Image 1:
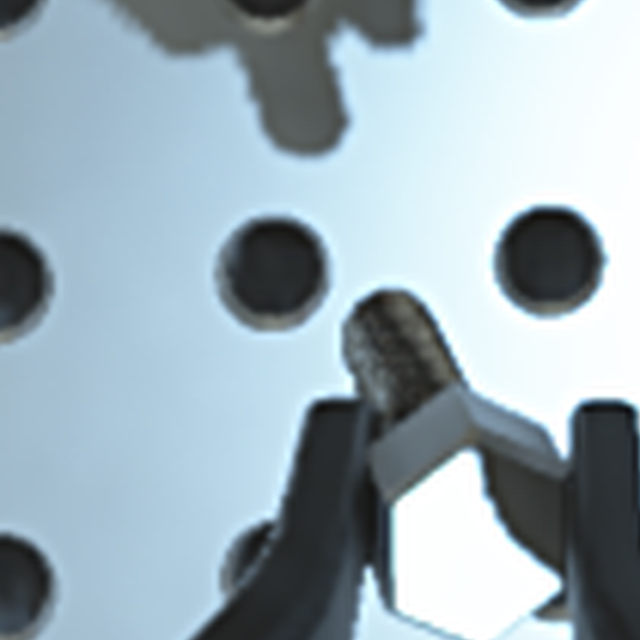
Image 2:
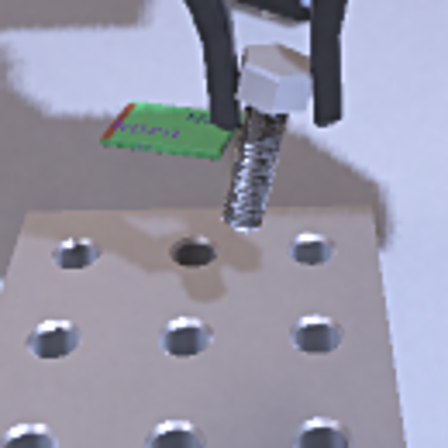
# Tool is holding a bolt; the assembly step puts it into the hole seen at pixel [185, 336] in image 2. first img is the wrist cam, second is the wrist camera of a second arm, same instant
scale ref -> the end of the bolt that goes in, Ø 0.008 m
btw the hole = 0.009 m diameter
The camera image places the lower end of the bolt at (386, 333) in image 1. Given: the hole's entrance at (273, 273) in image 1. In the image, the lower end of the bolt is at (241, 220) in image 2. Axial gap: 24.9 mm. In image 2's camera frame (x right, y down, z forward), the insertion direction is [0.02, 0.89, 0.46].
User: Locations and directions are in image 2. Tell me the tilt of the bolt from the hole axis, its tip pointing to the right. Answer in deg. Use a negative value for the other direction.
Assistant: -13

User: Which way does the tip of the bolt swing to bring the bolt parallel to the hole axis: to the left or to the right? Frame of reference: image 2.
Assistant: Right

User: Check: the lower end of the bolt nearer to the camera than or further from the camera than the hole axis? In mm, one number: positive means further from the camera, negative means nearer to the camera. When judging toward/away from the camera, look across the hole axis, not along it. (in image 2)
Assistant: 2.7

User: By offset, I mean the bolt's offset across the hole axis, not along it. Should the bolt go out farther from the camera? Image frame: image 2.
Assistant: No

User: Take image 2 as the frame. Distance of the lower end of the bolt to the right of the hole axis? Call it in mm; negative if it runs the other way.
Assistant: 12.1

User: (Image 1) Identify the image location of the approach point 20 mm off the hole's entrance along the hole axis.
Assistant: (248, 361)

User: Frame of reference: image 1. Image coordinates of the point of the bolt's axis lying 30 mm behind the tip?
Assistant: (465, 508)

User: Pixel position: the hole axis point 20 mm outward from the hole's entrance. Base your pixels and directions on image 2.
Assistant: (179, 254)

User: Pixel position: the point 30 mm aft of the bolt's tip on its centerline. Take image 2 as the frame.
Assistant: (273, 83)

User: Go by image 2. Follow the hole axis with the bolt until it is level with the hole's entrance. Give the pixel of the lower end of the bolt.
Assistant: (246, 323)

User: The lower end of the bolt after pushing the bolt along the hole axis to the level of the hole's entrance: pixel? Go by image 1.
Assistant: (400, 227)
